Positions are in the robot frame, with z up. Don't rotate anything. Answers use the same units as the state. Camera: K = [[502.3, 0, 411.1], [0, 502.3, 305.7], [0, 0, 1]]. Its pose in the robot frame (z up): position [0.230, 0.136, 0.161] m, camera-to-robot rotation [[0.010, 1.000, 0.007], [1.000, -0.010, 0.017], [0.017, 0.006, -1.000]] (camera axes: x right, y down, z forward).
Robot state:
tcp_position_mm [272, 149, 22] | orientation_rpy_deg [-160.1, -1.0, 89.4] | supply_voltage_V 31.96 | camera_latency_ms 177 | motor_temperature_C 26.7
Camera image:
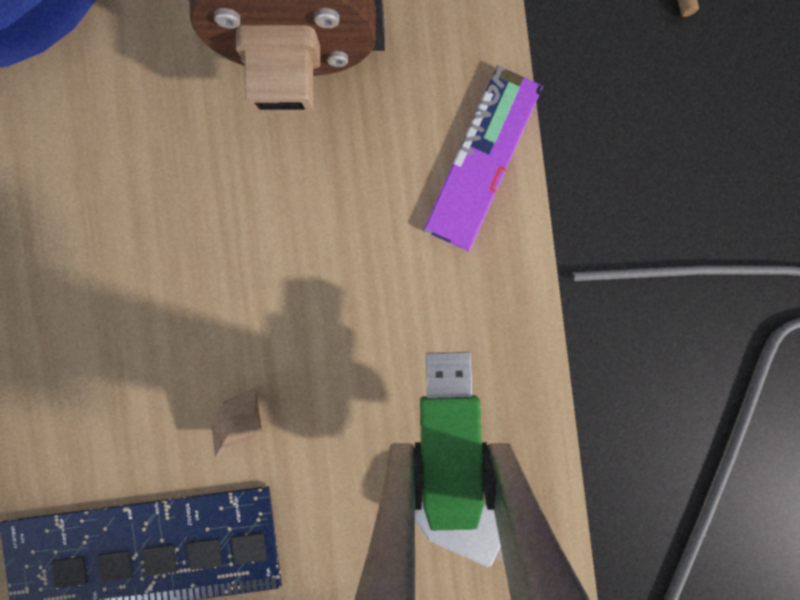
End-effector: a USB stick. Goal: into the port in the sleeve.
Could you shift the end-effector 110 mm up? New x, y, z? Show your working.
Now at [272, 149, 22]
Move by [0, 0, 110]
x: 272 + 0 = 272
y: 149 + 0 = 149
z: 22 + 110 = 132
Answer: [272, 149, 132]

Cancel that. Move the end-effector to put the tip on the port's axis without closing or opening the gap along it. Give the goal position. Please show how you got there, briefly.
Now at [272, 149, 22]
Move by [0, -44, -1]
x: 272 + 0 = 272
y: 149 - 44 = 105
z: 22 - 1 = 21
Answer: [272, 105, 21]
